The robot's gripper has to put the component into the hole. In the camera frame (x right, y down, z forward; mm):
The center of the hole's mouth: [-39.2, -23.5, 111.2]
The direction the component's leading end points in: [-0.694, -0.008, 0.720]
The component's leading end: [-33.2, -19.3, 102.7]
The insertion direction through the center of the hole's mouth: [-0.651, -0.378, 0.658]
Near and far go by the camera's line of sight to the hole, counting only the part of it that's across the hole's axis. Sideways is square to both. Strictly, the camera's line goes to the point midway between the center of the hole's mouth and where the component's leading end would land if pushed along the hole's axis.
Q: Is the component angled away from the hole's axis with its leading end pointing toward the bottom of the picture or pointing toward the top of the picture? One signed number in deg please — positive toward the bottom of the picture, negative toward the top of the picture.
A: 20
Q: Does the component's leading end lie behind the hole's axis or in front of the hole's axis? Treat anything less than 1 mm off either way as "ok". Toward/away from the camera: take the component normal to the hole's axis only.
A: in front
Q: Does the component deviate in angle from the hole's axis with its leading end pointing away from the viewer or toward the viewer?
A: away
